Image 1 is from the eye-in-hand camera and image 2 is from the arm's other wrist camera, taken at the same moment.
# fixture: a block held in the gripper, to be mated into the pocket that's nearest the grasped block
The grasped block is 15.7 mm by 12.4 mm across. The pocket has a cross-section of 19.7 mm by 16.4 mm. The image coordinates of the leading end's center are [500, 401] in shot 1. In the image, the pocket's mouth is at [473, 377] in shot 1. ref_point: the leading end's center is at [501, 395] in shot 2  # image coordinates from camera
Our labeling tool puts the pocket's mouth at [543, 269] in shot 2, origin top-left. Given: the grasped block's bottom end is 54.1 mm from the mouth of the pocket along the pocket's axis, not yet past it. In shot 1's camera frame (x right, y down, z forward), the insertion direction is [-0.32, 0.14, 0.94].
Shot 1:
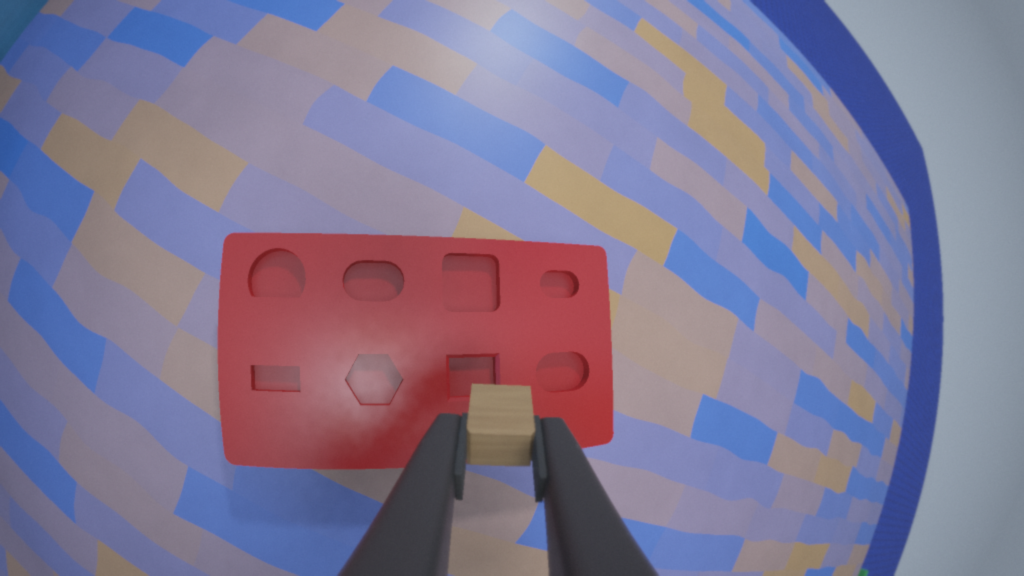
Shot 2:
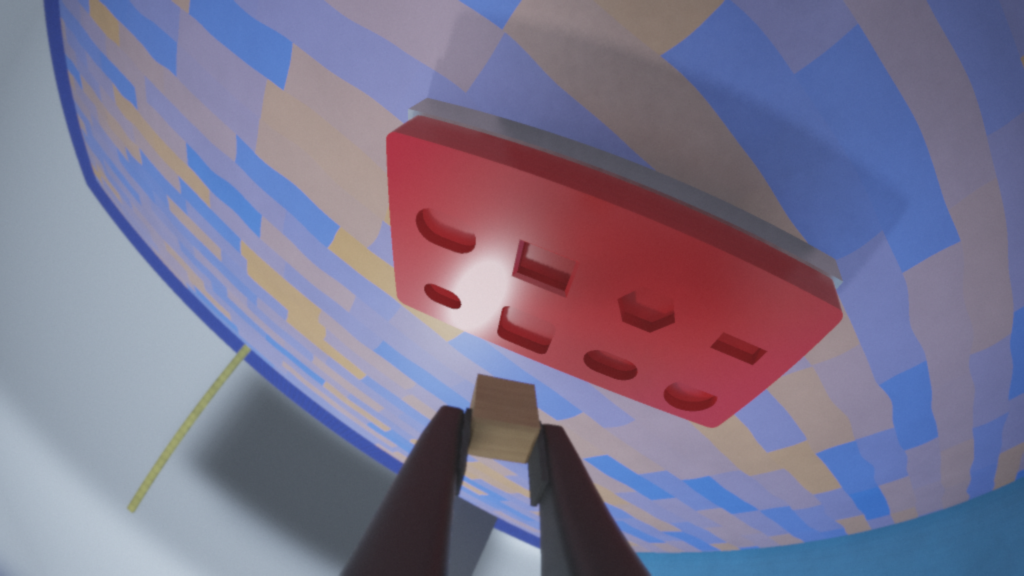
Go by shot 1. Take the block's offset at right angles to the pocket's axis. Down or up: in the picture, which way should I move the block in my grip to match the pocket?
up

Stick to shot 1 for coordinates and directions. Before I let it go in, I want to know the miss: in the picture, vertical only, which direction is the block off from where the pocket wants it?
Down

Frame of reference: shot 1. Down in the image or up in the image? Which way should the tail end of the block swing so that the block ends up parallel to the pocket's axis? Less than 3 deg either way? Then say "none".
up

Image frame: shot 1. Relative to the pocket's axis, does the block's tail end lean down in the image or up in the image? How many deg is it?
down, 29 deg

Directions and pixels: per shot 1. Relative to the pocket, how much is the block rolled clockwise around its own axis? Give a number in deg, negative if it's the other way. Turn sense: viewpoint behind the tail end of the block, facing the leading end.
0

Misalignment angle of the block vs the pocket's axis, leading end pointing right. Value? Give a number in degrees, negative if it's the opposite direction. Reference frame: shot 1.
15
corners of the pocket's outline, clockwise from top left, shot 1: [449, 358], [496, 356], [497, 395], [450, 398]
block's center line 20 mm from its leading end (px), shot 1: [499, 450]
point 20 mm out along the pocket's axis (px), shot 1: [486, 381]
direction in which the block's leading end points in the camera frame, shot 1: [-0.02, -0.35, 0.94]
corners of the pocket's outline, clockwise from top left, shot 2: [522, 243], [575, 264], [563, 294], [515, 274]
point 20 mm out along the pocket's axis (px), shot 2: [525, 307]
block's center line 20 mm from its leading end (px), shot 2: [501, 444]
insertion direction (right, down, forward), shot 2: [0.37, -0.66, 0.65]
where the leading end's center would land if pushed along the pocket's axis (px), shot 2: [558, 270]
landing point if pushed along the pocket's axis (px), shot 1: [461, 383]

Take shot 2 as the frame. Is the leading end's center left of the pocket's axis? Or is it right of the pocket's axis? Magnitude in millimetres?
right, 4.9 mm

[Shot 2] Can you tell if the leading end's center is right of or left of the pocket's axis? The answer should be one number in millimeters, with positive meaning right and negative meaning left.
4.9
